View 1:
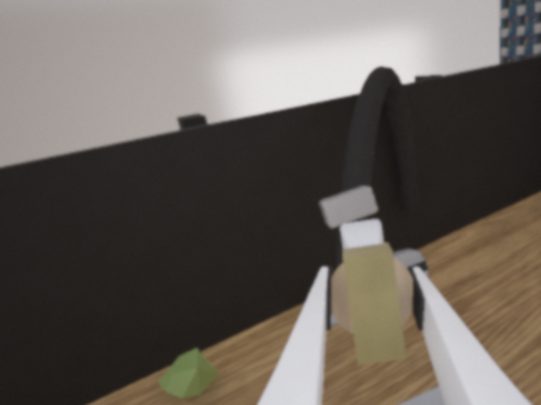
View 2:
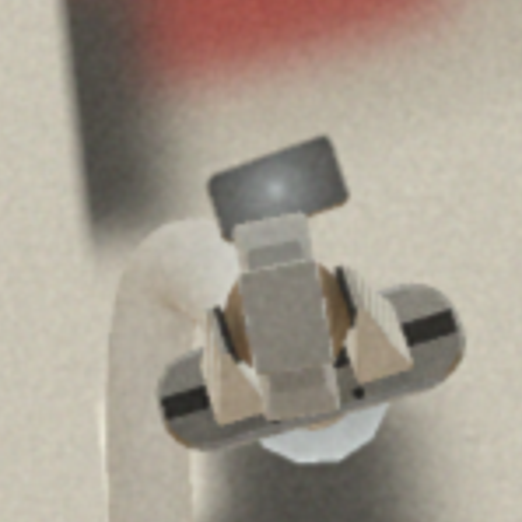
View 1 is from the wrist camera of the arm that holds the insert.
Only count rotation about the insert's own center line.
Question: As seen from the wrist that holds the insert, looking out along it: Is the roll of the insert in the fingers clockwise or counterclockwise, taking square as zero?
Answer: Counterclockwise
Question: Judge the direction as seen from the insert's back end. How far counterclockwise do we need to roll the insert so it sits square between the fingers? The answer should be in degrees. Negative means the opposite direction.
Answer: -8
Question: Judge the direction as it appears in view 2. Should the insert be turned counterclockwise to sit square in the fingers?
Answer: Yes
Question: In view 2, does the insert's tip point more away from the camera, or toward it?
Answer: Toward
